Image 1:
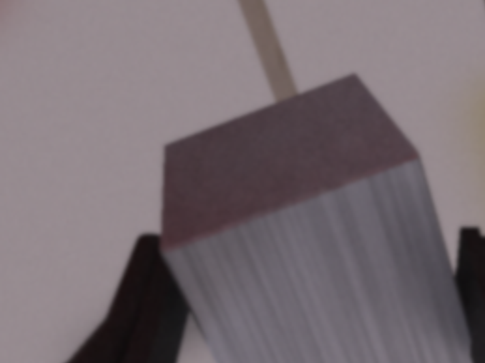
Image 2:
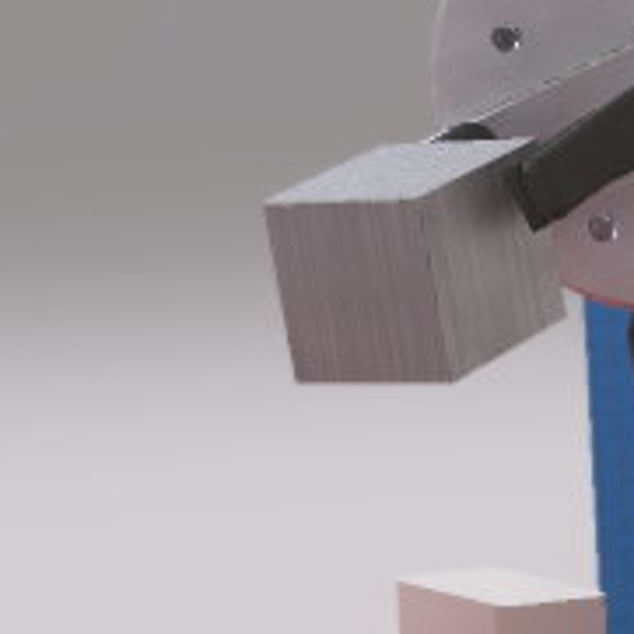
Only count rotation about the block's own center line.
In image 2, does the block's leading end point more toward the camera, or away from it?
Toward
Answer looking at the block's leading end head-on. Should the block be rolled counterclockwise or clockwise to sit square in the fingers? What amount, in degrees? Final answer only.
Counterclockwise, 19 degrees
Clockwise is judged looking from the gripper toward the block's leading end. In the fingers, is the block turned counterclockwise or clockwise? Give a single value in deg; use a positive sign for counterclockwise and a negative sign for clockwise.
19
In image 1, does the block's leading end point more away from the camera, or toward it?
Away
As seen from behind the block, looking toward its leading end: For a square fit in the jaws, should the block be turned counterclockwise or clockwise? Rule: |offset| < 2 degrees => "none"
Clockwise
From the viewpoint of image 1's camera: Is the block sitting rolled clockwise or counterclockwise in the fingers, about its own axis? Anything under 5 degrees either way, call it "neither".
Counterclockwise
